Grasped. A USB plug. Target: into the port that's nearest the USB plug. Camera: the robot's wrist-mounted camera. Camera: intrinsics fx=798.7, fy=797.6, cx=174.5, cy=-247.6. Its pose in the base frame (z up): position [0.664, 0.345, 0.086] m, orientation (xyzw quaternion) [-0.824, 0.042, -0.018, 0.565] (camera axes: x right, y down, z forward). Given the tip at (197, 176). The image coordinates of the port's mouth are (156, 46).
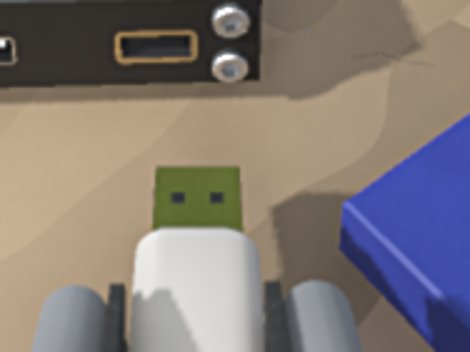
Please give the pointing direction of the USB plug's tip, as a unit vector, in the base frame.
[0.12, 0.99, -0.06]
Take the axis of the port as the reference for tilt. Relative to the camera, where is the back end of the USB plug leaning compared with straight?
Toward the camera
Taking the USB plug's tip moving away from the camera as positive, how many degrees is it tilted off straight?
3°
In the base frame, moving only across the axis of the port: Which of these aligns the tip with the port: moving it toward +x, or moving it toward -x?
-x
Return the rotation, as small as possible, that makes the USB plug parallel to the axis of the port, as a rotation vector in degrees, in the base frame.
[3, 0, 3]
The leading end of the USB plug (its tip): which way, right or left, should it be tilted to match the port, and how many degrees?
Left, 3°
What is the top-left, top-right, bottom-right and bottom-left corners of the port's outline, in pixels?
(119, 36), (191, 34), (191, 57), (121, 58)
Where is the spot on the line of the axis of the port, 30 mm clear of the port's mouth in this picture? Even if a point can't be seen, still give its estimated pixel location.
(155, 198)
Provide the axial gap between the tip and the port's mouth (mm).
26.4
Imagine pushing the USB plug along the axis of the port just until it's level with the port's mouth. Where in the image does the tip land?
(191, 47)
